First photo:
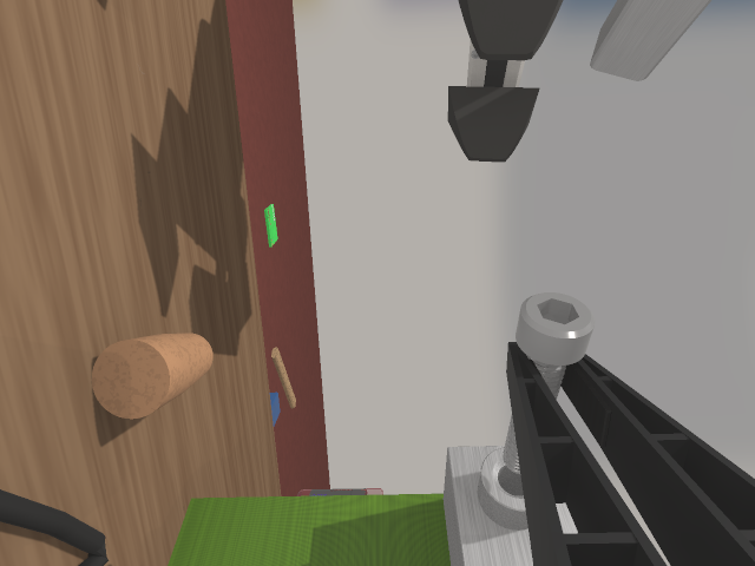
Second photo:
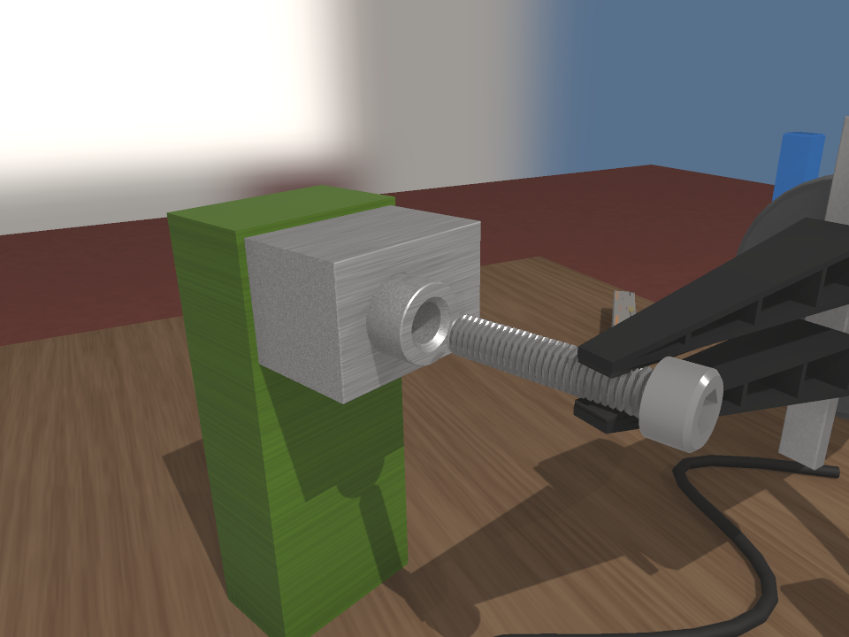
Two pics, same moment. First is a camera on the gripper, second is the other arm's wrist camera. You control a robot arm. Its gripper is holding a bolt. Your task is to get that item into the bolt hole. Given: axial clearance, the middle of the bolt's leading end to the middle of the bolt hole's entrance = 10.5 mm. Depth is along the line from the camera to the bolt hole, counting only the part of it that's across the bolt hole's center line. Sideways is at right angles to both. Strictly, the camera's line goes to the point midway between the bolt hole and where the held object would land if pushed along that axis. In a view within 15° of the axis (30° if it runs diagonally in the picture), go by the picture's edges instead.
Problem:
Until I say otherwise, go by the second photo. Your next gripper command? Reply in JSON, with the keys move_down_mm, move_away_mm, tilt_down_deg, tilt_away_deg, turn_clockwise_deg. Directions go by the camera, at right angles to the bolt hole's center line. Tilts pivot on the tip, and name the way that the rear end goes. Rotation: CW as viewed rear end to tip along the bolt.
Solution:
{"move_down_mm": 0.0, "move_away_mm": 0.0, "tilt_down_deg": 0, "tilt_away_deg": 0, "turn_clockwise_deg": 0}
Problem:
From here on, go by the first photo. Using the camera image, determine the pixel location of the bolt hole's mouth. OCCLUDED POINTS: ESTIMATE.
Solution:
x=515, y=476
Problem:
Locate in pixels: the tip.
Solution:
x=519, y=460
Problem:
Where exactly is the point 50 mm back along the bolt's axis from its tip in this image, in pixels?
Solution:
x=545, y=359
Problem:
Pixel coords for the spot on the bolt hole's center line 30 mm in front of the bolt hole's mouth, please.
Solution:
x=528, y=425
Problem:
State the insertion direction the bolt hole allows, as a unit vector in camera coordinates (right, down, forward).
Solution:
[0.04, 0.81, 0.59]
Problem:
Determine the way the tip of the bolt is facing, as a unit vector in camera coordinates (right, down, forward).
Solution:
[0.04, 0.81, 0.59]
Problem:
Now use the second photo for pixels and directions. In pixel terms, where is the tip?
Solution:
x=459, y=333
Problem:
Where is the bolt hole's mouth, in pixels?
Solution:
x=431, y=324
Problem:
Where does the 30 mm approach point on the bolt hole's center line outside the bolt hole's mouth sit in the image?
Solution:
x=518, y=352
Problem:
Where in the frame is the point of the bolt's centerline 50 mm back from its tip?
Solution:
x=628, y=387
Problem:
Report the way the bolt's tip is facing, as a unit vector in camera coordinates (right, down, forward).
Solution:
[-0.73, -0.23, 0.64]
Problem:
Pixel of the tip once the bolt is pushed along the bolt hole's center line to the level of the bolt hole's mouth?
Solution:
x=431, y=324
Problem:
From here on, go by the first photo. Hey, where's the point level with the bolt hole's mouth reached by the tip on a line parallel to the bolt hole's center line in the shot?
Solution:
x=515, y=476
